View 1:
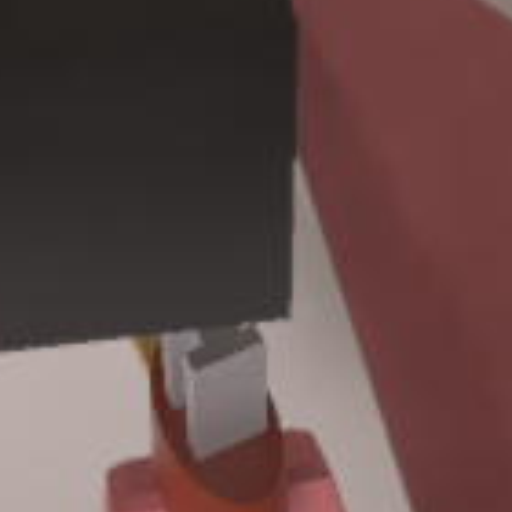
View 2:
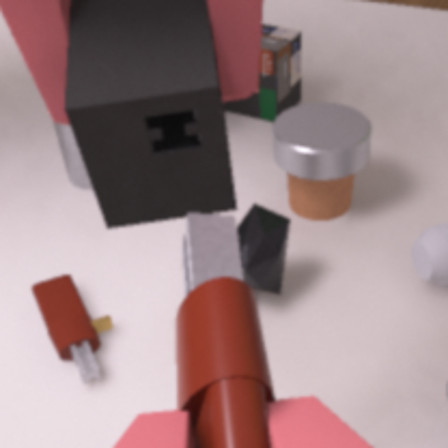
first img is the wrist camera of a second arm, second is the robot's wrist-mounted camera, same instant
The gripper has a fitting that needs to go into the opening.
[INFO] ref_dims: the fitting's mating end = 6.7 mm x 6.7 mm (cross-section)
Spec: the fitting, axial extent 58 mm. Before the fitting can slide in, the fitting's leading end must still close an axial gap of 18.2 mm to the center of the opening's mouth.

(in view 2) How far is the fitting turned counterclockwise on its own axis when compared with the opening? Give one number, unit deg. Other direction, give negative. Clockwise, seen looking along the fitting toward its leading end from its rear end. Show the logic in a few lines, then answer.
Across its leading end, its midline runs from (183, 228) to (230, 230)
Matched to the opening, that would run from (183, 232) to (230, 226)
So it's rolled about 17° clockwise
Final answer: -17
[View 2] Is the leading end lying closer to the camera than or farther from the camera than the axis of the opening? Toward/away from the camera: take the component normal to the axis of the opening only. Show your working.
View 2: leading end at (207, 229), opening at (173, 133)
View 1: leading end at (211, 322), opening at (164, 232)
Let g be the gap along the axis, d the offset away from view 2's camera, and s the offset to the right in view 2
s ≈ 3.7 mm
In view 2 it looks 13.8 mm out along the axis: 0.67 g + 0.74 d - 0.02 s = 13.8
In view 1 it looks 7.2 mm out along the axis: 0.52 g - 0.84 d - 0.13 s = 7.2
Solving: g = 18.3 mm, d = 2.2 mm
Final answer: farther
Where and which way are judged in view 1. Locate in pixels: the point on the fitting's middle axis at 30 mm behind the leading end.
(218, 484)
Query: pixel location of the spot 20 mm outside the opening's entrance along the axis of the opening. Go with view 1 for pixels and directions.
(174, 367)
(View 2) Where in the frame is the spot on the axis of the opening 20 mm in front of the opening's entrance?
(180, 230)
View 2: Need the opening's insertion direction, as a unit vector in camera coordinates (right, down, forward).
[-0.08, -0.77, 0.63]
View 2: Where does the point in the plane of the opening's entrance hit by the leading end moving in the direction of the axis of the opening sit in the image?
(198, 141)
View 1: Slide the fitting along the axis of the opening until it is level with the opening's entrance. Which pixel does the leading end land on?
(206, 196)
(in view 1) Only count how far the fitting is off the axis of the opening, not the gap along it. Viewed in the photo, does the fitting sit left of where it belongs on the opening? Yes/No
No
